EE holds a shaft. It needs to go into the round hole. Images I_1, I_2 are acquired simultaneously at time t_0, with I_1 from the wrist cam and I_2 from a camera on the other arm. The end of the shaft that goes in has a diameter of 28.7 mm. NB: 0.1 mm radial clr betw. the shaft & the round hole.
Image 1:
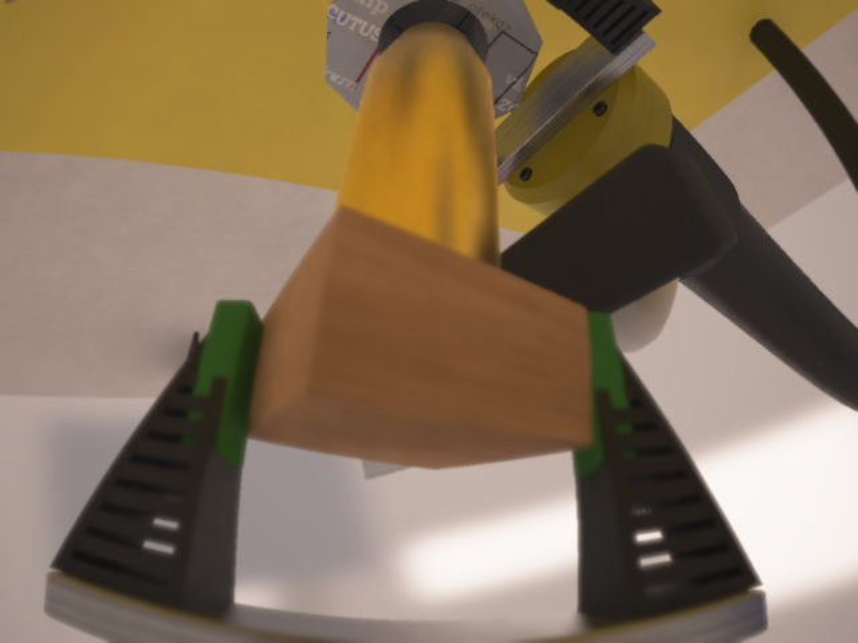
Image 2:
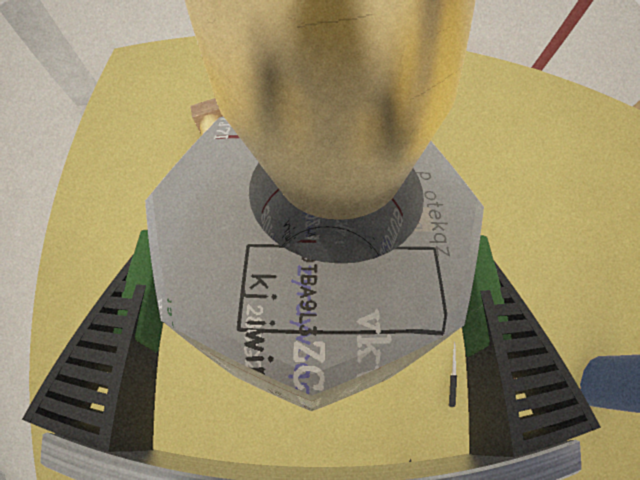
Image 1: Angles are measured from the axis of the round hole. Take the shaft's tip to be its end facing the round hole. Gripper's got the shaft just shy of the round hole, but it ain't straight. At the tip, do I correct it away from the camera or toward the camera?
Away
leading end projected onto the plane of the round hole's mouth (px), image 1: (433, 47)
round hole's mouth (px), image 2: (337, 184)

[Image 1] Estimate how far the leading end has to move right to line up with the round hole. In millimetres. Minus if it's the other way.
0.0
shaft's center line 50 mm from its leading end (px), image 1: (418, 195)
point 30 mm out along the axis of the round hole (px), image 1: (432, 107)
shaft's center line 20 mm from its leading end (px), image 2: (334, 50)
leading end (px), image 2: (339, 168)
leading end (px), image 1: (432, 53)

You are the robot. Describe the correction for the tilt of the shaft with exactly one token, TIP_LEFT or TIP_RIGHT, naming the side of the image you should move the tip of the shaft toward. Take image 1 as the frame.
TIP_LEFT

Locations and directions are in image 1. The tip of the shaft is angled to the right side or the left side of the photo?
It is angled to the right side.
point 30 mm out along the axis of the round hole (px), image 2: (354, 0)
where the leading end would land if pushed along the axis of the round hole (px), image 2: (337, 184)

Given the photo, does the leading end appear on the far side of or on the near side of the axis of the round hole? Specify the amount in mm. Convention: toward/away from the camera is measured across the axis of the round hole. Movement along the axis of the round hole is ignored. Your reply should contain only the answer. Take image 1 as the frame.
near side, 0.1 mm
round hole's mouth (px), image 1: (433, 48)
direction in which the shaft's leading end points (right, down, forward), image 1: [0.06, -0.91, 0.42]
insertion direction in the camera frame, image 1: [0.01, -0.87, 0.49]

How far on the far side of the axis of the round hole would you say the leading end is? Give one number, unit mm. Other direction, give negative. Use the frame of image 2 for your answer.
0.1
